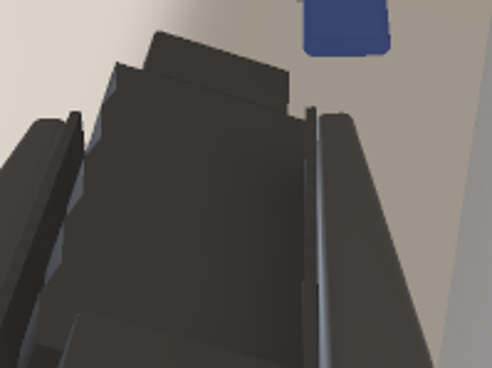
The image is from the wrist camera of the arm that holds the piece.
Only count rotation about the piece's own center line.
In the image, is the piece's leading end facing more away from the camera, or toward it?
Away

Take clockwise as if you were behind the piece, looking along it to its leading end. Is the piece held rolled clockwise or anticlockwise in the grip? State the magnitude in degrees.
Clockwise, 21°

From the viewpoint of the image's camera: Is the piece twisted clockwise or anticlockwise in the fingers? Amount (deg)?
Clockwise, 21°
